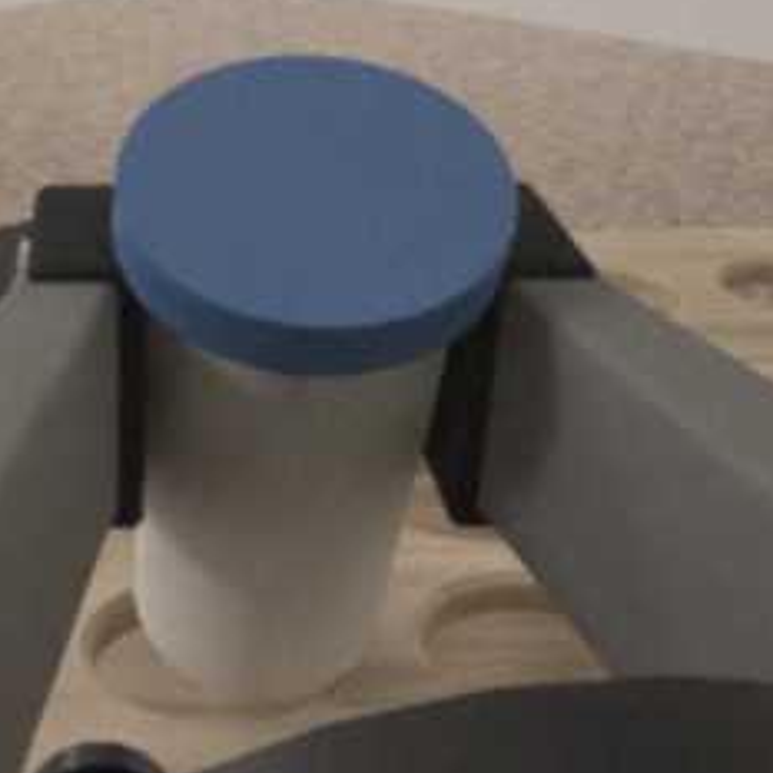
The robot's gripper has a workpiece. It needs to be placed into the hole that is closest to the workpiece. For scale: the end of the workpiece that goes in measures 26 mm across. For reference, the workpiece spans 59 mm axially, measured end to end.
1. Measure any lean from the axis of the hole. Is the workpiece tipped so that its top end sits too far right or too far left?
right
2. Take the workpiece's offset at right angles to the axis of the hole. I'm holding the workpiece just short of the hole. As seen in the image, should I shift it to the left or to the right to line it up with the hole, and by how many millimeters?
To the left, 4.2 mm
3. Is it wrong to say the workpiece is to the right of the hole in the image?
No
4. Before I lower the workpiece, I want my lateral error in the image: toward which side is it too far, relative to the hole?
The right.
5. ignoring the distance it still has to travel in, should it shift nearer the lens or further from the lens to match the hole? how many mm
nearer the lens, 1.4 mm
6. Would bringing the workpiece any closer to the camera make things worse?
No
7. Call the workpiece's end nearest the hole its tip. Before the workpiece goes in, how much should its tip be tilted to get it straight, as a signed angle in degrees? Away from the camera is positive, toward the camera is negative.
-25°
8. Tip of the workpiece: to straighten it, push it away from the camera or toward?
Toward
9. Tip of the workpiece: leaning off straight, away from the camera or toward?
Away
